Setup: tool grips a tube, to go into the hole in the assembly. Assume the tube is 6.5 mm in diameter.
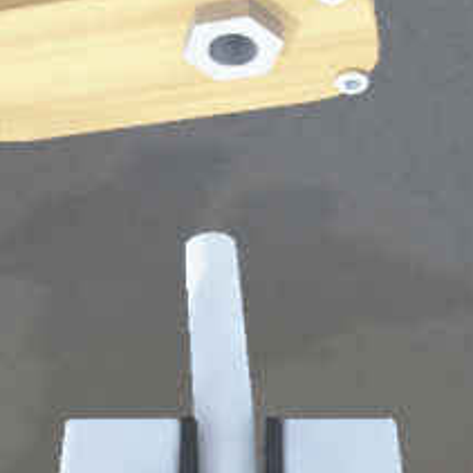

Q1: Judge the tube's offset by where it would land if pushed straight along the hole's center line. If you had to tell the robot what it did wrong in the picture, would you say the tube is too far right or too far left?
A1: I'd say it's too far left.
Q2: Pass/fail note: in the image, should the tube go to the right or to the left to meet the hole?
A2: To the right
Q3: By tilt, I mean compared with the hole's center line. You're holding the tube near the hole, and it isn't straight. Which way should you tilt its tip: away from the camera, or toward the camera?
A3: toward
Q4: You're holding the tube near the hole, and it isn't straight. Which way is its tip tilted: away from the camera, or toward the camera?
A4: away
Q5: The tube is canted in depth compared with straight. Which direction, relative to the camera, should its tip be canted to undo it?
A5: Toward the camera
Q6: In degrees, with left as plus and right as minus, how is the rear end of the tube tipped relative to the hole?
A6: -4.7°
